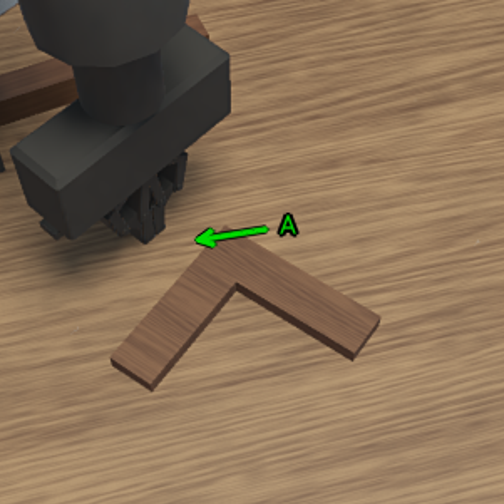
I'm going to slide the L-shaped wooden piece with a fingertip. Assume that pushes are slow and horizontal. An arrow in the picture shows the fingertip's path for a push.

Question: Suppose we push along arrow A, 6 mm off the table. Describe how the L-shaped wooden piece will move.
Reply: It slides, and turns counterclockwise by about 20° (seen from above).

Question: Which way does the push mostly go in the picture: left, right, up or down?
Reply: left

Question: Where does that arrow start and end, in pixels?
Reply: From (265, 229) to (198, 239)
